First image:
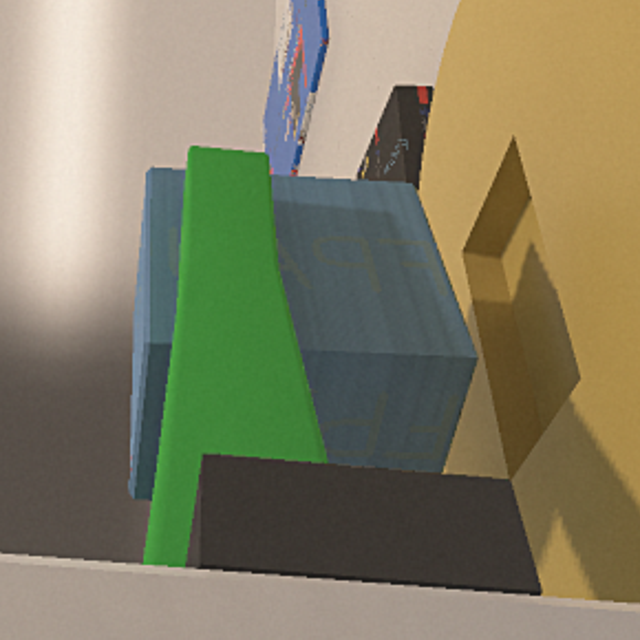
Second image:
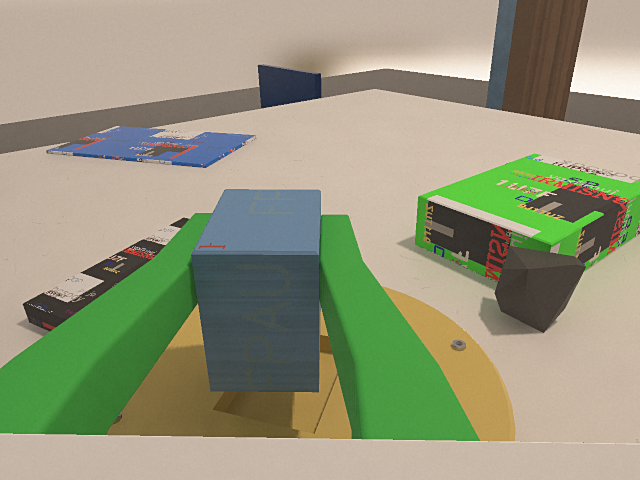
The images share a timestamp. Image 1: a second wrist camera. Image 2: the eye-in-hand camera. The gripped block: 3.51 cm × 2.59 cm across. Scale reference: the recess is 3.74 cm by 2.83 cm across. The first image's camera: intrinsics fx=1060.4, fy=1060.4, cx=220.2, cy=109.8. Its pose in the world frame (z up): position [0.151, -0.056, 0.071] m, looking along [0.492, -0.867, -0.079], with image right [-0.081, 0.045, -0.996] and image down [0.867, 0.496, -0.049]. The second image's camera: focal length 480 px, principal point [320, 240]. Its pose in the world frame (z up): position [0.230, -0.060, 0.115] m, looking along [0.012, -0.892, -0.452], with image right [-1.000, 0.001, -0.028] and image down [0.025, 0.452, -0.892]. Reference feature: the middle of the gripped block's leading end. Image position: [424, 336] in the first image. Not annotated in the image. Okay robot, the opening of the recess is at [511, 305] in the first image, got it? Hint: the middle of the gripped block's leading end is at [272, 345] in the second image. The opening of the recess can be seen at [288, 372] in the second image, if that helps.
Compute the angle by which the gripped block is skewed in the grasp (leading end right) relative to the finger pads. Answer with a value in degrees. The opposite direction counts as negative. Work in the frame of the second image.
0
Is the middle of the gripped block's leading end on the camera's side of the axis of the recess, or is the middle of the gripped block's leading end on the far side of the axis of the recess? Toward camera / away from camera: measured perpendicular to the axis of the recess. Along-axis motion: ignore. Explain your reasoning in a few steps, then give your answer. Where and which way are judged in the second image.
The second image: leading end at [272, 345], recess at [288, 372]
The first image: leading end at [424, 336], recess at [511, 305]
Let g be the gap along the axis, d the offset away from the second image's camera, and s the offset to the right in the second image
s ≈ -3.7 mm
In the second image it looks 7.3 mm out along the axis: 0.74 g + 0.67 d + 0.01 s = 7.3
In the first image it looks 11.4 mm out along the axis: 0.94 g + 0.29 d - 0.18 s = 11.4
Solving: g = 12.2 mm, d = -2.5 mm
Answer: camera's side
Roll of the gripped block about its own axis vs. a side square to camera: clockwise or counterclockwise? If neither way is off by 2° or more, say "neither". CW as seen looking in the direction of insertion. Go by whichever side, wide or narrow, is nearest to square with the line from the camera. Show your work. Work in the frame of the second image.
Across its leading end, its midline runs from [226, 345] to [317, 345]
Square to the camera, that would run from [226, 349] to [317, 341]
So it's rolled about 8° clockwise
Answer: clockwise
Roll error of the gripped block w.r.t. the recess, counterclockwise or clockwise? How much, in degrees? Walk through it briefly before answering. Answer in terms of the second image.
Across its leading end, its midline runs from [226, 345] to [317, 345]
Matched to the recess, that would run from [231, 336] to [315, 354]
So it's rolled about 17° counterclockwise
Answer: 17° counterclockwise
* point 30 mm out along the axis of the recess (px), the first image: [294, 297]
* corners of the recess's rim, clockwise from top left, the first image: [514, 134], [581, 378], [509, 482], [461, 252]
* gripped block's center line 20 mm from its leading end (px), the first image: [278, 329]
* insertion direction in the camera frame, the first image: [1.00, 0.05, 0.08]
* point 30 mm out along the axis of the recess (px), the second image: [281, 283]
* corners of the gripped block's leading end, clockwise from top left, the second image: [237, 308], [318, 309], [316, 392], [213, 391]
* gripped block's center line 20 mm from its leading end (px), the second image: [268, 283]
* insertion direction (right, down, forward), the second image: [0.03, 0.89, 0.45]
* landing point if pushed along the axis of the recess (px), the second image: [275, 379]
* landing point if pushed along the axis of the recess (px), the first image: [512, 339]
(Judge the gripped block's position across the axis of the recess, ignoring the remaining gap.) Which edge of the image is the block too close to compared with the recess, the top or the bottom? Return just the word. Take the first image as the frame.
bottom
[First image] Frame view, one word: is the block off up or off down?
down
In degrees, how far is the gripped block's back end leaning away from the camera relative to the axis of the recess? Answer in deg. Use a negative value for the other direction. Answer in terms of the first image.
-1
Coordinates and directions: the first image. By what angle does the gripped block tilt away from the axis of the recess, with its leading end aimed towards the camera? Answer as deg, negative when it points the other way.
-1
